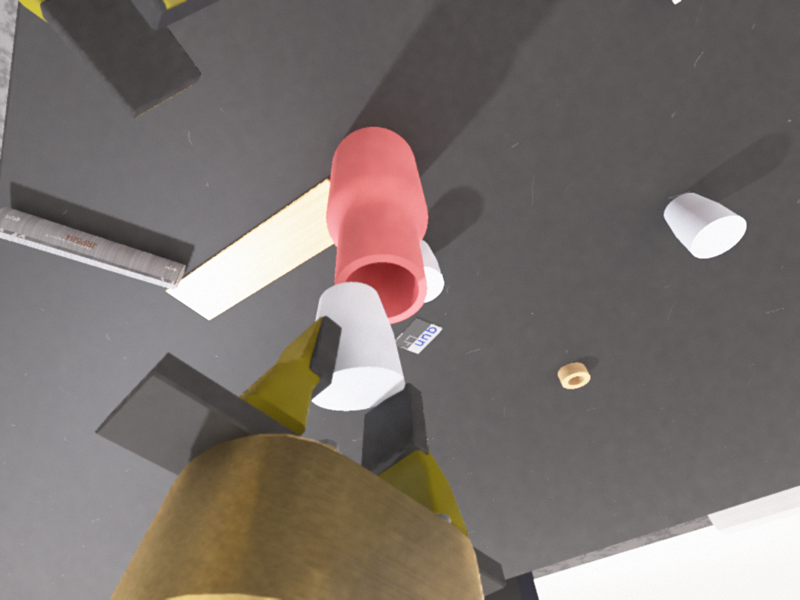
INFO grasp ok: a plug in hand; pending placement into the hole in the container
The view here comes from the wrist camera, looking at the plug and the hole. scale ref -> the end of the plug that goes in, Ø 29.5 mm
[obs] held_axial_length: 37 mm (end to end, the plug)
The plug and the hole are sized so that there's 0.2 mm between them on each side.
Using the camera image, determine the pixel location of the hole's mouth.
[381, 292]
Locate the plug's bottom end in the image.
[349, 301]
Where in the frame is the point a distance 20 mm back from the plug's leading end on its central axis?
[353, 345]
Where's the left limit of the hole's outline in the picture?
[343, 292]
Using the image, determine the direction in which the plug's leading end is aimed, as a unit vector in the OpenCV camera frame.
[-0.16, -0.78, 0.61]
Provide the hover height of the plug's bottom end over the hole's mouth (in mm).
3
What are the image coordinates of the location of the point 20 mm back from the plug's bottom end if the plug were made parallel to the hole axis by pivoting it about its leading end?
[348, 340]
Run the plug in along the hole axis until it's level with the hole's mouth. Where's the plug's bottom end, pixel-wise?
[349, 295]
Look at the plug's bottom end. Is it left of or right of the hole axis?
left
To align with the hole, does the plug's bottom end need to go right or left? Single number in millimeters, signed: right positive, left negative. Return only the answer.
13
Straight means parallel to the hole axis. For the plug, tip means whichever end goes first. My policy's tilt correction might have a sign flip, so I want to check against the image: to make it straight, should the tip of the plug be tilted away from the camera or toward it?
The tip should be tilted away from the camera.
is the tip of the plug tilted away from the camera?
no
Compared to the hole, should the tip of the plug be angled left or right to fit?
Right.
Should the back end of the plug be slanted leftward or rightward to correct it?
It should be slanted leftward.
